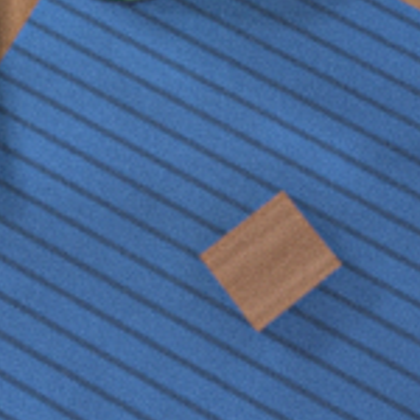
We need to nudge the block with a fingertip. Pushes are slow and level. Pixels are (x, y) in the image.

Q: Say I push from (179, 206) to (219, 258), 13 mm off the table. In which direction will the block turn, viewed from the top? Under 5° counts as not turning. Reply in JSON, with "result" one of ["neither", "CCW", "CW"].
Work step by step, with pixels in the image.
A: In the image, it goes mostly down.
The center of mass is at (270, 261).
The push's line passes left of the center of mass.
Pushing down, left of the center of mass, turns it counterclockwise.
Answer: {"result": "CCW"}
